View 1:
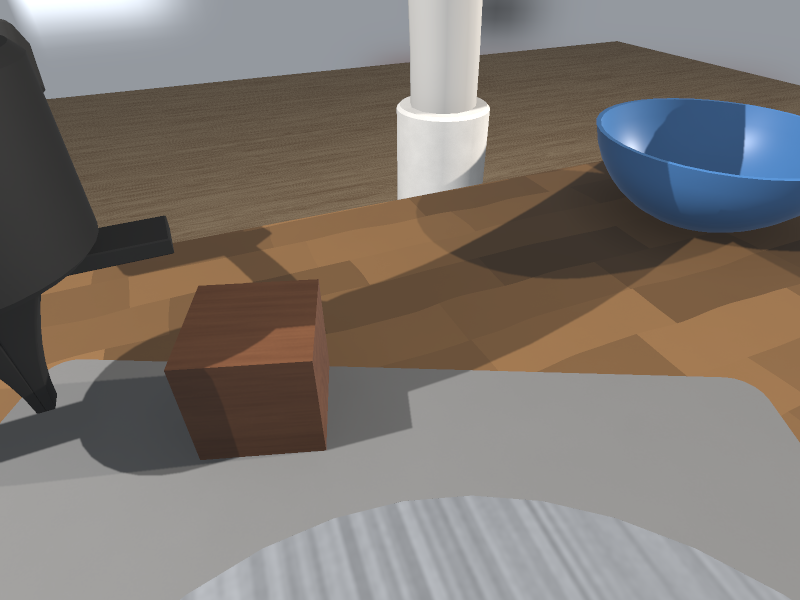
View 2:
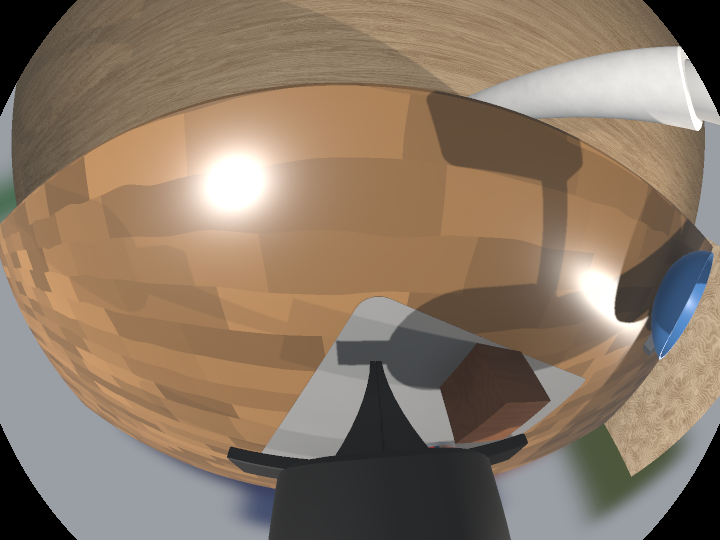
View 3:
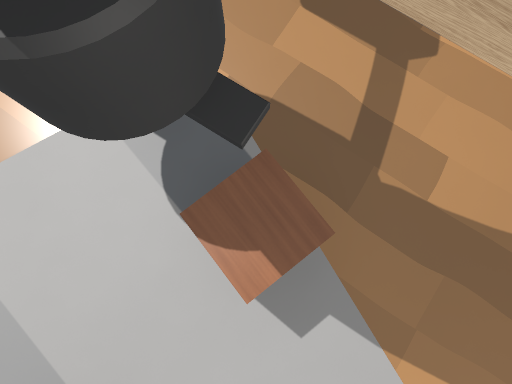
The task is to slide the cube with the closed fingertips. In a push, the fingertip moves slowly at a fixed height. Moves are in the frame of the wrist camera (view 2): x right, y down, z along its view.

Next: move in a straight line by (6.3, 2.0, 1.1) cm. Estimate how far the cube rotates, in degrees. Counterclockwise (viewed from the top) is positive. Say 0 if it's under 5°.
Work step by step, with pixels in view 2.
The push goes from (375, 364) to (468, 379).
In view 2, it goes mostly right.
The center of mass is at (493, 395). Projected to the push's height, it's at (486, 381).
The push's line passes through the center of mass.
Pushing right, through the center of mass, slides it with almost no turn.
Answer: 0

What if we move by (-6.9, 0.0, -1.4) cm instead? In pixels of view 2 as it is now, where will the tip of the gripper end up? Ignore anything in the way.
(246, 367)

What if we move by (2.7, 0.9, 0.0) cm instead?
(421, 377)

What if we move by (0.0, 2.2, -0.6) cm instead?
(375, 403)

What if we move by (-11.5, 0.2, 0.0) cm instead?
(196, 352)

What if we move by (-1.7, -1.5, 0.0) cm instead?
(344, 339)

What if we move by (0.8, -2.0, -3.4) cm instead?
(401, 350)

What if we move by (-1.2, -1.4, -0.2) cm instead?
(353, 342)
